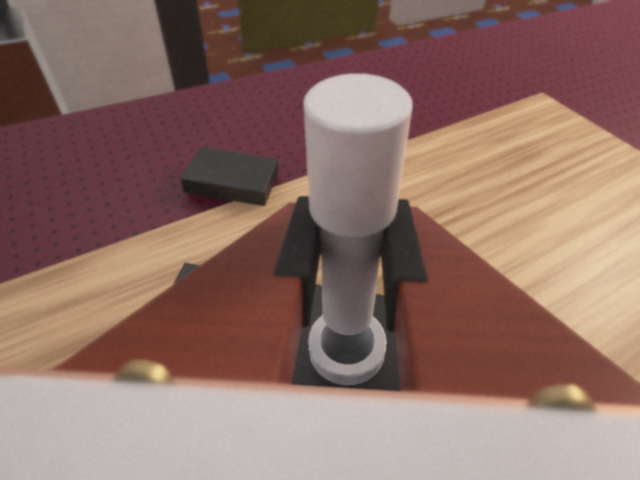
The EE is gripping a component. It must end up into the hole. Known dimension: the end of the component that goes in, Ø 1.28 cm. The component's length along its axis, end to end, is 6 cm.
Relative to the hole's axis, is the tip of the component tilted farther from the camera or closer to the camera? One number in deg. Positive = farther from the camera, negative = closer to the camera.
0

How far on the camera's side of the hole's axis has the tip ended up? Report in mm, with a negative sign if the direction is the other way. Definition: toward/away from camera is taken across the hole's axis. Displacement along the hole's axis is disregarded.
-3.5
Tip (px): [347, 312]
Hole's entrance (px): [347, 339]
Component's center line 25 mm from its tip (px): [350, 249]
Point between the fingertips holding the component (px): [351, 219]
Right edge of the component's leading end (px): [372, 314]
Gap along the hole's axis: 7.3 mm
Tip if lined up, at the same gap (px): [347, 324]
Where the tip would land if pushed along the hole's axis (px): [347, 327]
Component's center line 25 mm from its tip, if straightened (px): [349, 249]
